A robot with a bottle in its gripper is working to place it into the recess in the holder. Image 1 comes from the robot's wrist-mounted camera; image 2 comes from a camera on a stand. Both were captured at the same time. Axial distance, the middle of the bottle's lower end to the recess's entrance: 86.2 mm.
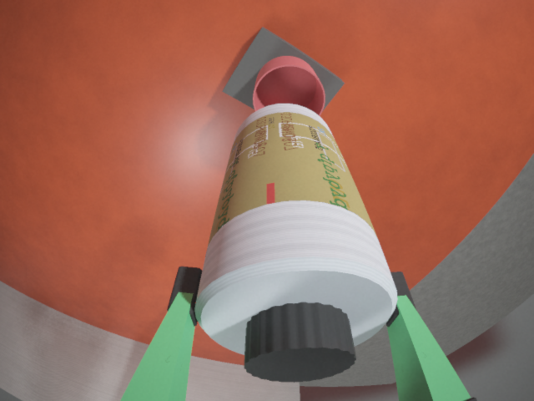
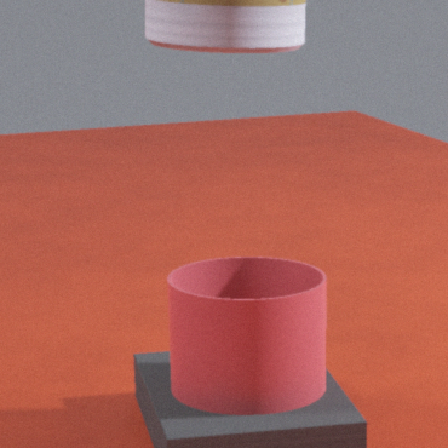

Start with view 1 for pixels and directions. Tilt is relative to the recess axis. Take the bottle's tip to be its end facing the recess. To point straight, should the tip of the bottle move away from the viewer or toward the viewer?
toward

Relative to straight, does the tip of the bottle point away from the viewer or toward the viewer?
away

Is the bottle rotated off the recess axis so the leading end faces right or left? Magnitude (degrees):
left, 1 deg

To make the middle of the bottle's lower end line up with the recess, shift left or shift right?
right

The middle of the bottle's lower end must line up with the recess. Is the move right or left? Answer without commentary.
right

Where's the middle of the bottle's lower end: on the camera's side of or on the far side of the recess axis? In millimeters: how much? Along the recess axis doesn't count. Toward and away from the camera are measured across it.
far side, 0.7 mm

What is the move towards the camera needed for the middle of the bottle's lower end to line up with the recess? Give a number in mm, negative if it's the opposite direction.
0.7

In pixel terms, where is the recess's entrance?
(289, 99)

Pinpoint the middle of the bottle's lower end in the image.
(283, 150)

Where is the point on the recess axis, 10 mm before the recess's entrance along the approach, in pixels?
(289, 103)

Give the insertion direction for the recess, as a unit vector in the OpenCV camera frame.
[0.00, -0.60, 0.80]

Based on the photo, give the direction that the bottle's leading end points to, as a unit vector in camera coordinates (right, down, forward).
[-0.01, -0.58, 0.82]

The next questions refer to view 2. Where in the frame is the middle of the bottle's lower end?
(225, 44)

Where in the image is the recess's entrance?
(247, 277)

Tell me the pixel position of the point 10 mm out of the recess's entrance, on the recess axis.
(246, 251)

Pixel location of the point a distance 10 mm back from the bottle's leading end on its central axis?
(225, 16)

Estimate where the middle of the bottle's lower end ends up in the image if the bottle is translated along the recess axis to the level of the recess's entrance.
(229, 274)

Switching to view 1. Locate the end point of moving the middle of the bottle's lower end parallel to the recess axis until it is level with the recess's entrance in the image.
(280, 101)

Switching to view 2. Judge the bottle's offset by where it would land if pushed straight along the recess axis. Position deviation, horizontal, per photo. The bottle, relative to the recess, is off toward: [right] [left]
Left

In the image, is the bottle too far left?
Yes
